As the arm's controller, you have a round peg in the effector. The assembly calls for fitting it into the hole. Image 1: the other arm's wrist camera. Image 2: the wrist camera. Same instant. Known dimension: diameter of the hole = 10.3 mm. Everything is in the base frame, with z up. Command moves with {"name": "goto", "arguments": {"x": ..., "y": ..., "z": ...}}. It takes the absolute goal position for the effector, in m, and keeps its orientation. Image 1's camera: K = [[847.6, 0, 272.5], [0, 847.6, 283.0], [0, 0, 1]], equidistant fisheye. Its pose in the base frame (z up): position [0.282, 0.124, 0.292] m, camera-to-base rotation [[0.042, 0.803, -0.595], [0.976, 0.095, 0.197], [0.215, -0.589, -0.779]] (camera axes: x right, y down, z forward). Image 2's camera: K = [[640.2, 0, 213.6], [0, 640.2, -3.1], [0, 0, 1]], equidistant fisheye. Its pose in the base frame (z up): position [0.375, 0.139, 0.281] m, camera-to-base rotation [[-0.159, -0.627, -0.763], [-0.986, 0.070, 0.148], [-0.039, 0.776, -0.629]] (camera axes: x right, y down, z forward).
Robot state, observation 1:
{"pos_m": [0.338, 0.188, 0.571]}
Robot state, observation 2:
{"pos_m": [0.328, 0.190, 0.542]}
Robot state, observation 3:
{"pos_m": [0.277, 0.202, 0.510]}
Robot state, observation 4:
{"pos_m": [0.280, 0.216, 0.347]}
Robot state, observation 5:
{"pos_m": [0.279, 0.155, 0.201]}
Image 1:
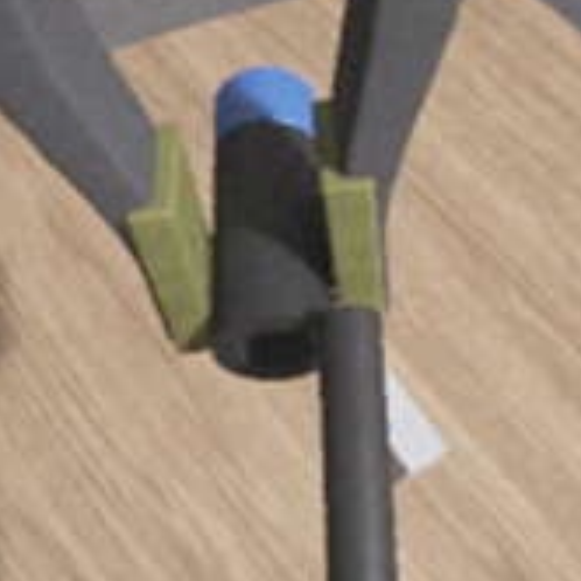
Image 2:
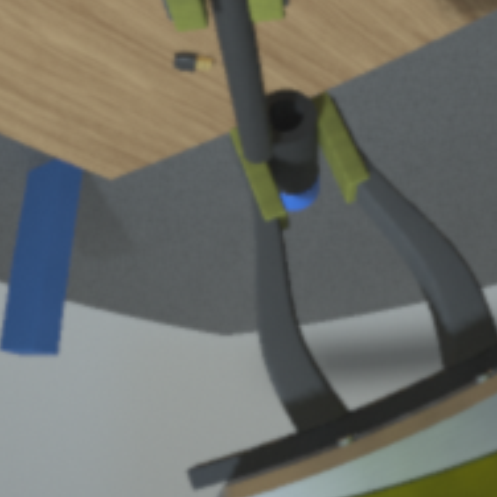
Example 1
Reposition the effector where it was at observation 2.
{"name": "goto", "arguments": {"x": 0.328, "y": 0.190, "z": 0.542}}
